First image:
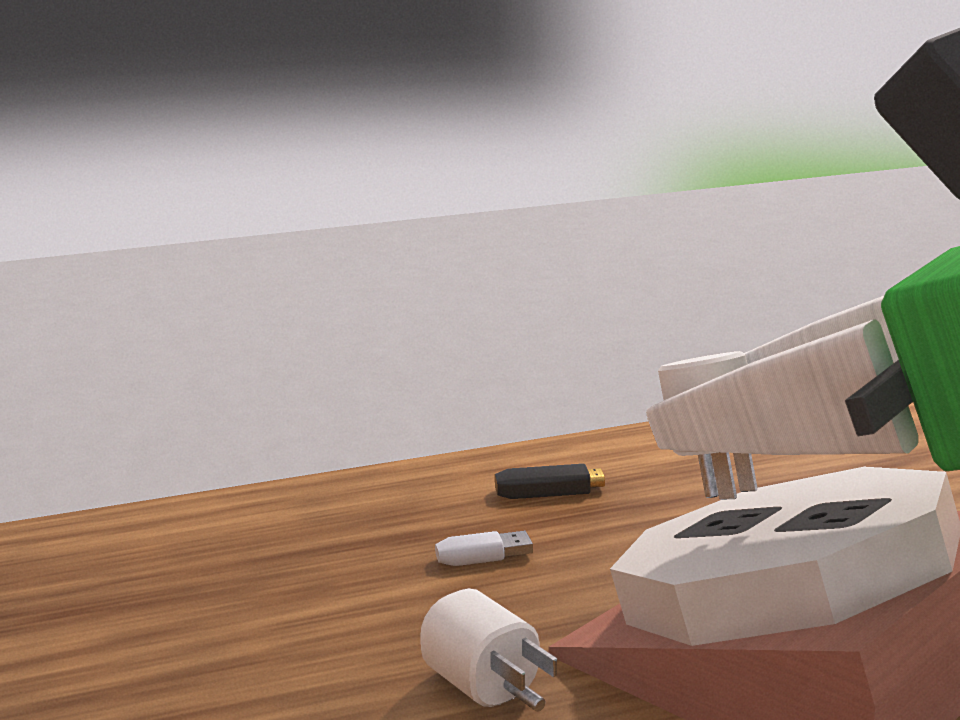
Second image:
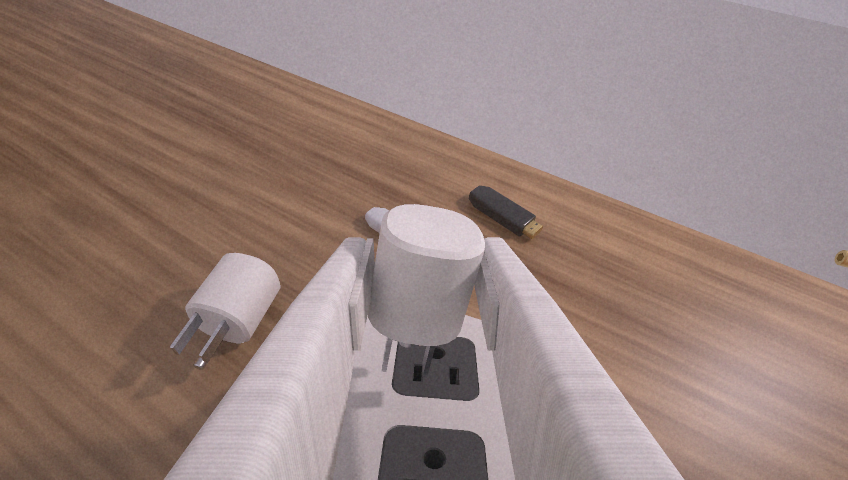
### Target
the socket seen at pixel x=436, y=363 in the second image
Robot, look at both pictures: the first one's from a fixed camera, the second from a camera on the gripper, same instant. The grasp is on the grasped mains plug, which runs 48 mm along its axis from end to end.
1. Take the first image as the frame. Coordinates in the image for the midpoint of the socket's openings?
(727,522)
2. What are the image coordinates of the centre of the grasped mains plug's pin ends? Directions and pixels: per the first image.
(726,496)
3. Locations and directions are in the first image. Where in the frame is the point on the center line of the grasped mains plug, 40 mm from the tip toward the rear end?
(705,381)
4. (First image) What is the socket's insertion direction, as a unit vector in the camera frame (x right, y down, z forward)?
[0.29, 0.96, 0.07]
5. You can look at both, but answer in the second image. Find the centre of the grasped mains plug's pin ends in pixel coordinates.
(405,356)
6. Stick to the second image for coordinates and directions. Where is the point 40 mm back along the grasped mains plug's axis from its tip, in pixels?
(428,251)
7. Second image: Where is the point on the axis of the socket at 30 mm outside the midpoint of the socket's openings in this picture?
(443,294)
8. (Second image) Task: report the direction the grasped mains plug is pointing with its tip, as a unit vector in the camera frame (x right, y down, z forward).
[-0.18, 0.86, 0.47]
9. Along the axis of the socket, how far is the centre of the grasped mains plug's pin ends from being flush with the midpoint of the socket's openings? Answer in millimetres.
13 mm
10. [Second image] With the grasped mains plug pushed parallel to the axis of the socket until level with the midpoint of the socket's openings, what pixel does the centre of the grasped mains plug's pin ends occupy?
(403,385)
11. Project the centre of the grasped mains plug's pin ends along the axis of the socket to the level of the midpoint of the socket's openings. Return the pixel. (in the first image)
(736,531)
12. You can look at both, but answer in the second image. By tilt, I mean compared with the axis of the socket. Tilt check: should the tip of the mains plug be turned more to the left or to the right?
right
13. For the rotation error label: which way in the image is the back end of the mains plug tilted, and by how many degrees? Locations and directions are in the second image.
Right, 7°
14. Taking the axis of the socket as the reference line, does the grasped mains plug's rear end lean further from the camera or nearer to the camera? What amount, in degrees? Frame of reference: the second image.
Nearer, 2°
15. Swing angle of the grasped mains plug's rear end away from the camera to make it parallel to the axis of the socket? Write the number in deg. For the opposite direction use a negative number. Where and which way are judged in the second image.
2
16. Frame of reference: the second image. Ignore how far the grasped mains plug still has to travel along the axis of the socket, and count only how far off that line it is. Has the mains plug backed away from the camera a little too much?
No
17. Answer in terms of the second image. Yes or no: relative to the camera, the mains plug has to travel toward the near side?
No
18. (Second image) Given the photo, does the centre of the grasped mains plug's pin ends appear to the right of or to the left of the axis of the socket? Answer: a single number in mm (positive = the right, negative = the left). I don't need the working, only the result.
-11
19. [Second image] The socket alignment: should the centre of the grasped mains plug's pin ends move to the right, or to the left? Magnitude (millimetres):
Right, 11 mm
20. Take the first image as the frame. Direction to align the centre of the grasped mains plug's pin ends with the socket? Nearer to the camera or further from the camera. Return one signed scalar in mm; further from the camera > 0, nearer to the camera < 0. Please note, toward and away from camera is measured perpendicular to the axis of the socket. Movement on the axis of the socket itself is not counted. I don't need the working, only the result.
16
